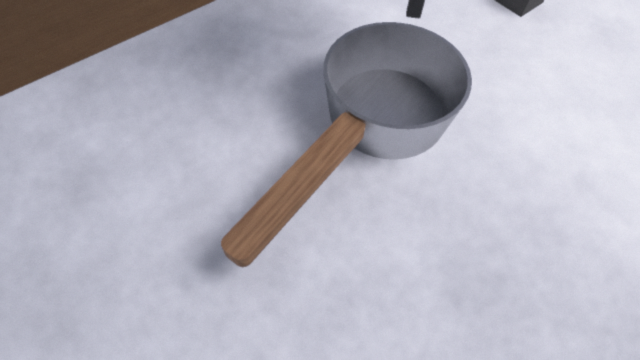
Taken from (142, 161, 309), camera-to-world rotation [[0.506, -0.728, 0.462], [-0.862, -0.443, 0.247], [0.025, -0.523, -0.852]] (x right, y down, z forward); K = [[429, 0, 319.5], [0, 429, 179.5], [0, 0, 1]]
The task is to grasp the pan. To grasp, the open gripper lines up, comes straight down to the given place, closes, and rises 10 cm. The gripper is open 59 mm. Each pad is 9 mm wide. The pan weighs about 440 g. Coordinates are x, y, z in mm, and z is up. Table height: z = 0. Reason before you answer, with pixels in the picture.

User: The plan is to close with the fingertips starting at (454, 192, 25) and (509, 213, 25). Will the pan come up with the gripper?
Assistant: Open fingertips: (453, 79) and (454, 36)
Their height above the table: 25 mm
Way in: a finger hits the pan at (458, 57).
Answer: No
